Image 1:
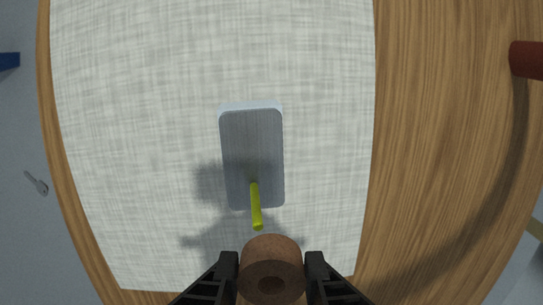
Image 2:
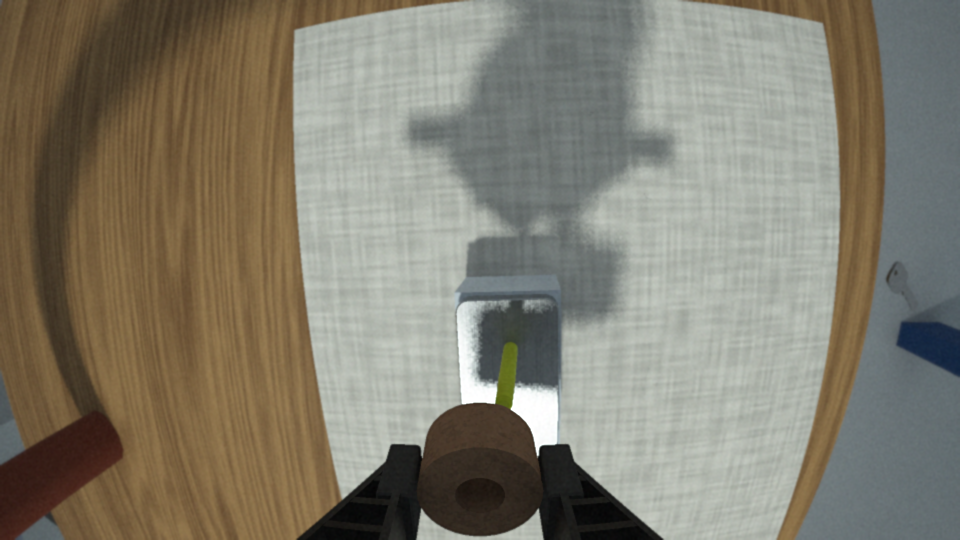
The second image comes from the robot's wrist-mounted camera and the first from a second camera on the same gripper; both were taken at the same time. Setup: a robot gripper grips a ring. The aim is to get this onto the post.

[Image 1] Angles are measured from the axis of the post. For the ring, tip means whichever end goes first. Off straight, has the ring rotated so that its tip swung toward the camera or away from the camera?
Away from the camera
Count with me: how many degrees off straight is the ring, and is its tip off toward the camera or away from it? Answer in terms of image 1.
5 degrees, away from the camera.
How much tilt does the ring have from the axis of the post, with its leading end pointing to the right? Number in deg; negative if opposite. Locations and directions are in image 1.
6
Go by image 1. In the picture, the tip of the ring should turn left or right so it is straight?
left
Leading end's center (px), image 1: (271, 257)
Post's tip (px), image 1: (258, 228)
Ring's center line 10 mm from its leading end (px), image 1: (271, 271)
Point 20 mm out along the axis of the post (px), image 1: (260, 251)
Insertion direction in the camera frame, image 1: [-0.11, -0.32, 0.94]
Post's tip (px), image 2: (503, 405)
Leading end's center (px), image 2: (480, 446)
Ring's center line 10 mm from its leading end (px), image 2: (480, 470)
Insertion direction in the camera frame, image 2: [0.11, -0.16, 0.98]
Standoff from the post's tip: 25.2 mm
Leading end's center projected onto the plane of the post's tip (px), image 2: (488, 405)
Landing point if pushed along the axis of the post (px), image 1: (266, 227)
